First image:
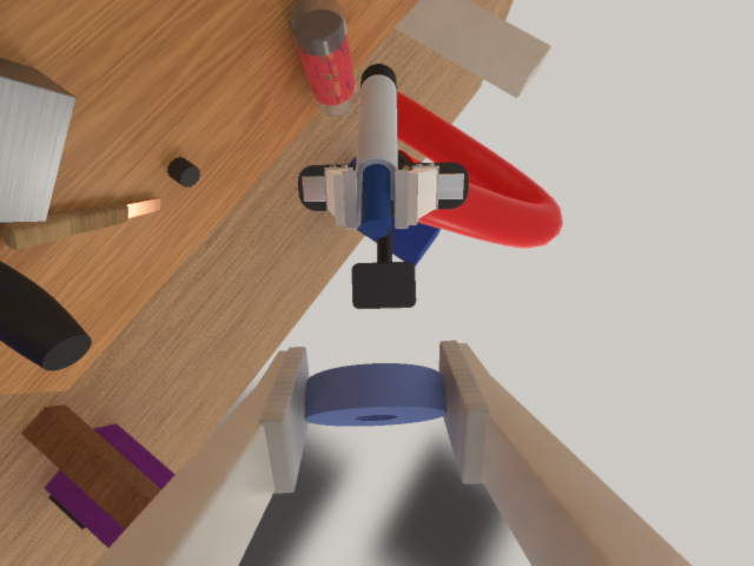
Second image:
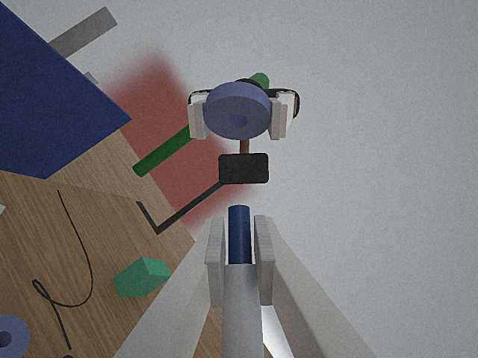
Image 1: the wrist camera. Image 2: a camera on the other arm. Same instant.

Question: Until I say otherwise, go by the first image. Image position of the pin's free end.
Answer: (375, 229)
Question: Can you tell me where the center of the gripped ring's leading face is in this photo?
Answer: (374, 381)
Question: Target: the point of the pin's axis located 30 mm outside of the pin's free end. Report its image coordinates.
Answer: (374, 295)
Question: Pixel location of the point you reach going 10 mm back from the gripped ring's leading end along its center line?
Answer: (375, 412)
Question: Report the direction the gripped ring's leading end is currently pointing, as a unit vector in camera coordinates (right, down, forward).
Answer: [-0.04, -0.88, 0.47]
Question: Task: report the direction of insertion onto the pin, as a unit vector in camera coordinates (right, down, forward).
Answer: [0.02, -0.88, 0.47]
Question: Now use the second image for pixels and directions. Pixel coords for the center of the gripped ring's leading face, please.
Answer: (237, 121)
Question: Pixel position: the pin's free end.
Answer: (238, 208)
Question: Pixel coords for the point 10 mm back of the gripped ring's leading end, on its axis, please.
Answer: (237, 109)
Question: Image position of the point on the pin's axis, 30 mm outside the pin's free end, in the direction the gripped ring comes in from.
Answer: (237, 162)
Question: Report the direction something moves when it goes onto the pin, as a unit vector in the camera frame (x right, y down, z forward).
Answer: [0.03, 0.90, -0.43]
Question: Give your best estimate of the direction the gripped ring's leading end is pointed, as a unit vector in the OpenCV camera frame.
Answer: [-0.03, 0.91, -0.42]
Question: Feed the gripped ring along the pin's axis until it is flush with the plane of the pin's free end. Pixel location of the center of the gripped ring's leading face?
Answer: (239, 206)
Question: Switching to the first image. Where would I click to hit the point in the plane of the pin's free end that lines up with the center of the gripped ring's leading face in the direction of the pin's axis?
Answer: (377, 234)
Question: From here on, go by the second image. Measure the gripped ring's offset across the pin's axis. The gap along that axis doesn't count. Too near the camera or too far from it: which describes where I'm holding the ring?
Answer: Too near the camera.
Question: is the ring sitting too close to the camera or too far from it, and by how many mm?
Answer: too close to the camera, 3.5 mm
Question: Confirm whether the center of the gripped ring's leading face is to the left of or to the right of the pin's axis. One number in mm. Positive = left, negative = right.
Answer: -0.6
